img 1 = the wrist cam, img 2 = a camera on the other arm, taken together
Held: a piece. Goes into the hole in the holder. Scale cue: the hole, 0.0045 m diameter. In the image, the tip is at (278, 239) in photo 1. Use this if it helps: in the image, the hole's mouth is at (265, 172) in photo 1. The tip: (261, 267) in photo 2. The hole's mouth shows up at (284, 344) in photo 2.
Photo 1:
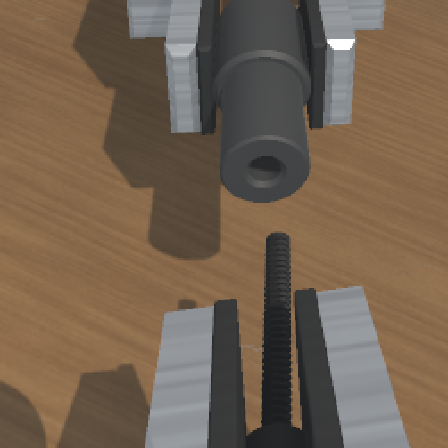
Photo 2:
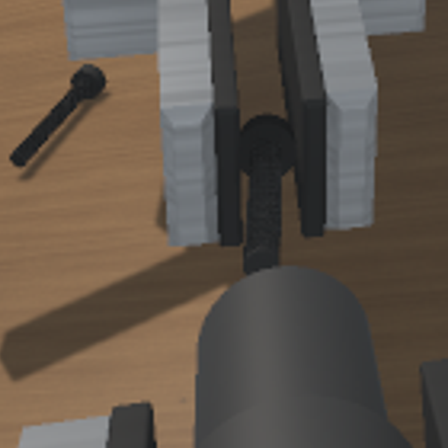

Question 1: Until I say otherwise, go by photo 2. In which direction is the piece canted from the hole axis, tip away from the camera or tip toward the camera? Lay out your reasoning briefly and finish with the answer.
Tip at (261, 267)
20 mm back along its center line: (265, 159)
If it were straight, that would be at (254, 154)
The difference has a component of 6.0 px away from the camera
At about 10.16 px/mm, that's 6.0 / 10.16 = 0.6 mm
Its back end leans asin(0.6 / 20) = 2° that way, so its tip points toward the camera
=> toward
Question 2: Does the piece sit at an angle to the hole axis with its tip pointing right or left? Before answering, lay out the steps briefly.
Tip at (261, 267)
20 mm back along its center line: (265, 159)
If it were straight, that would be at (254, 154)
The difference has a component of 10.8 px right
At about 10.77 px/mm, that's 10.8 / 10.77 = 1.0 mm
Its back end leans asin(1.0 / 20) = 3° that way, so its tip points left
=> left
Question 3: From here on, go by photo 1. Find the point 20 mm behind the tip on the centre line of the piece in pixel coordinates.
(276, 423)
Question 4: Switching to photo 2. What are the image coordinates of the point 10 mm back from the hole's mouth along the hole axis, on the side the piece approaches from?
(277, 268)
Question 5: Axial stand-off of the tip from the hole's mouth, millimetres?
10.6 mm
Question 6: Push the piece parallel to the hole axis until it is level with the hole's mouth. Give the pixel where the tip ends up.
(266, 347)
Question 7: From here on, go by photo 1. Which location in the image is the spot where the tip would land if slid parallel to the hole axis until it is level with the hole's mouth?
(274, 171)
